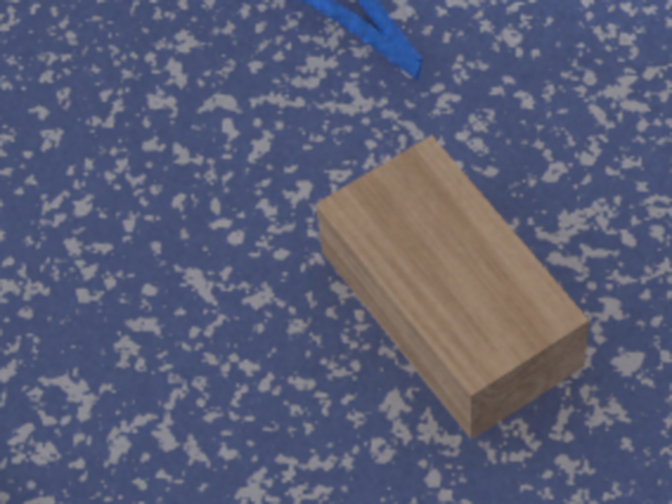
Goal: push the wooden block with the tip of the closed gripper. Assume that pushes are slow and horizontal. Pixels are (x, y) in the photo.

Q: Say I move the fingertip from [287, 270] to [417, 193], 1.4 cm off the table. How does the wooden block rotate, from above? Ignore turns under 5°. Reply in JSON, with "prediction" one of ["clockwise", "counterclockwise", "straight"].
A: {"prediction": "clockwise"}
